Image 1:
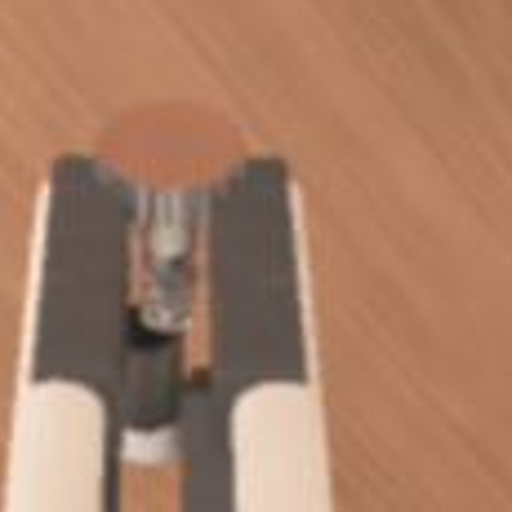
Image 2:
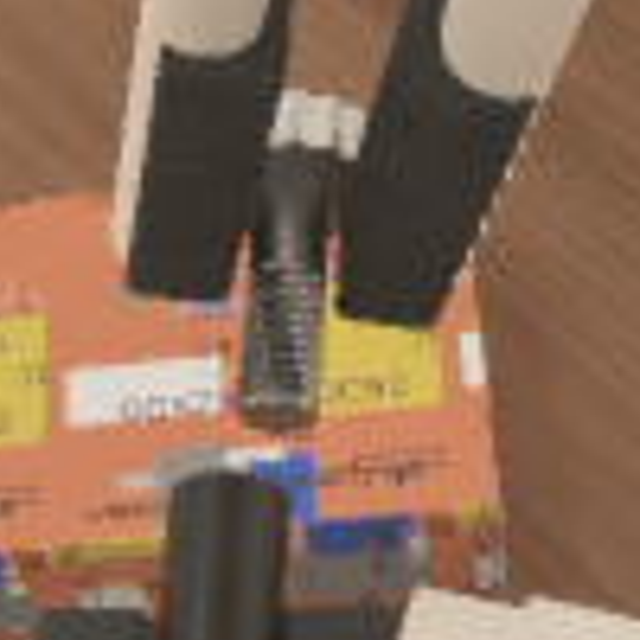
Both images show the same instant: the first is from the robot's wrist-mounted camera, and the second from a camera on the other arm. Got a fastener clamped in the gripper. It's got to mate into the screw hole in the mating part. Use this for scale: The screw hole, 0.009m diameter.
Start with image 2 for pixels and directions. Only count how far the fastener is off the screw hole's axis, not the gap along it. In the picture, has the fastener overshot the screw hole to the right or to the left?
It has overshot to the right.

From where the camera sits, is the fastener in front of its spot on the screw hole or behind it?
in front

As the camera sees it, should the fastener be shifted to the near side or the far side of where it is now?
the far side

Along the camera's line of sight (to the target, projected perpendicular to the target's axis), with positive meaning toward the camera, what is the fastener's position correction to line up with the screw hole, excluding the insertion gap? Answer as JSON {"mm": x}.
{"mm": -3.1}
